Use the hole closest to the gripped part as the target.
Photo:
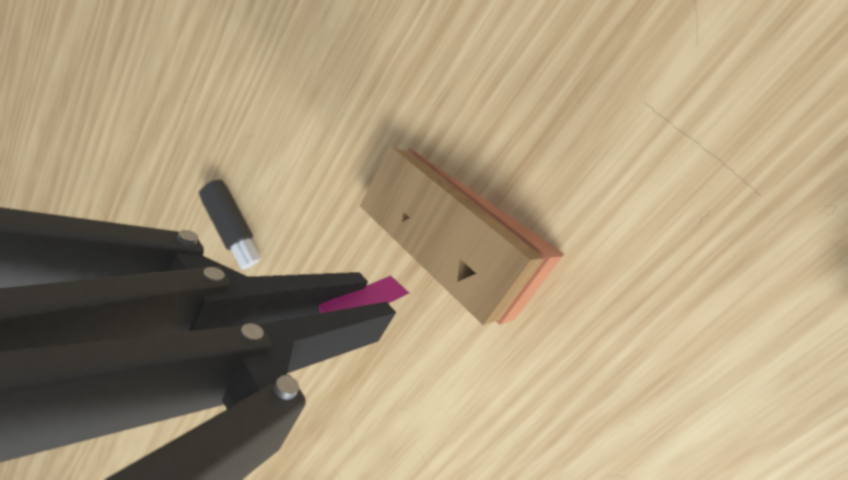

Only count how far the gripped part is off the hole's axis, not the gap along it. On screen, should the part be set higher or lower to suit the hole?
higher
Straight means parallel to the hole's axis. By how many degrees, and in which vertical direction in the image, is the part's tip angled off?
12° up
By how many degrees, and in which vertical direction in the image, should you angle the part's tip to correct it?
12° down
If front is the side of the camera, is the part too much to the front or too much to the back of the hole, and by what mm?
Too much to the back, 3.3 mm.
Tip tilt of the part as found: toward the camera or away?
As found, the tip is tilted 6° toward the camera.
